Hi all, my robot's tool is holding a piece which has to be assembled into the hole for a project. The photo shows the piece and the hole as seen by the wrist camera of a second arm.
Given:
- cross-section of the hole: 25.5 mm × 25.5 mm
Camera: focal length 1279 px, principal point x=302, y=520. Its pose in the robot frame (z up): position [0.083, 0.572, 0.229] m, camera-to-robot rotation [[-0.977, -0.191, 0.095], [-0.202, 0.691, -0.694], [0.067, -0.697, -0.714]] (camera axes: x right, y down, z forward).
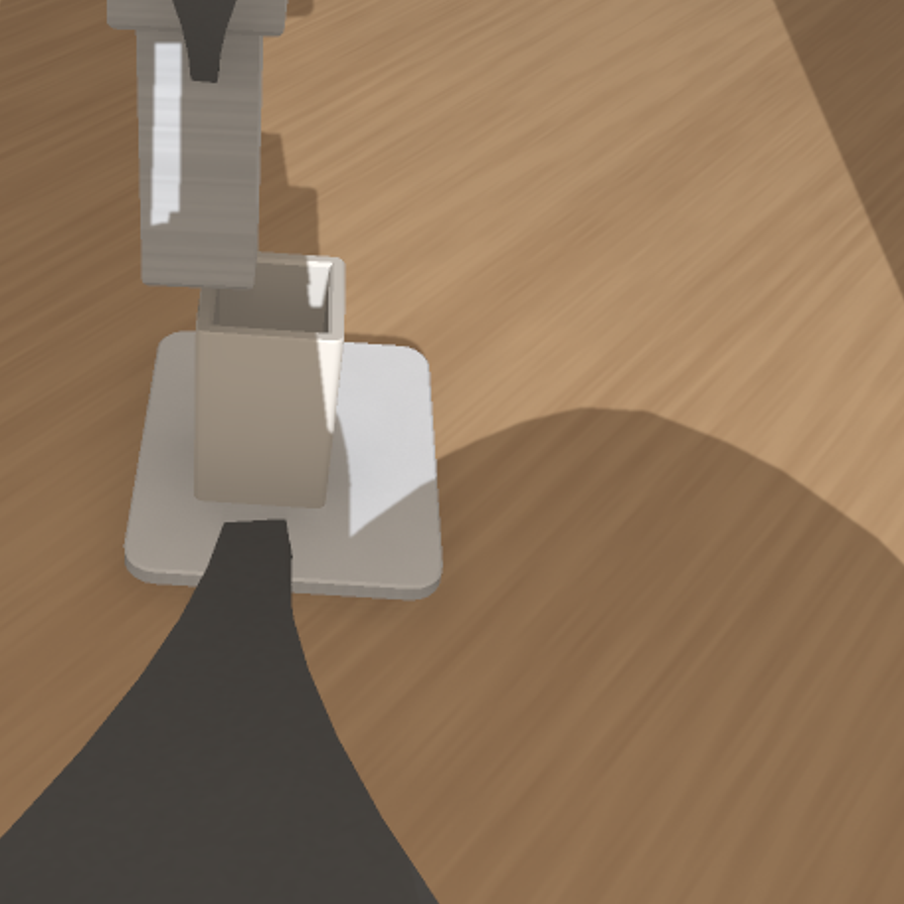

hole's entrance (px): x=272, y=292
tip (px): x=202, y=269
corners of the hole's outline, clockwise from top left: x=220, y=256, x=329, y=264, x=328, y=331, x=212, y=322
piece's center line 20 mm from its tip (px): x=202, y=178
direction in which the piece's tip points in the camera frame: [-0.04, 0.85, 0.53]
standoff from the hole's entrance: 9.1 mm
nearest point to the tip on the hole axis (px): x=275, y=259
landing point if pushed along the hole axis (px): x=201, y=303
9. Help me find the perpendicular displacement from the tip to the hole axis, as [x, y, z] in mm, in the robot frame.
[-14.4, -8.6, 0.0]
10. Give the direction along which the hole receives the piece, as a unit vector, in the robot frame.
[0.00, 0.00, -1.00]
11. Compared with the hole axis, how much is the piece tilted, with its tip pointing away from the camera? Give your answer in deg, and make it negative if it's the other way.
-14
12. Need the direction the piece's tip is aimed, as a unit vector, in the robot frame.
[-0.07, 0.23, -0.97]
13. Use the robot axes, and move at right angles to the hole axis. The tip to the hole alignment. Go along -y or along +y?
-y
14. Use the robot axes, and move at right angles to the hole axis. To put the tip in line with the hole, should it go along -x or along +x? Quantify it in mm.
14.4 mm -x
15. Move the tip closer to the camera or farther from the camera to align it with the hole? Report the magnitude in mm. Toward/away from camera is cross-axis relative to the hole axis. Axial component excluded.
5.3 mm farther
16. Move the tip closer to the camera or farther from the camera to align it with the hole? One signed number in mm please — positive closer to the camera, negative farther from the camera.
-5.3
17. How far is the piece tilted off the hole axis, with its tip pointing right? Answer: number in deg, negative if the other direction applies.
1
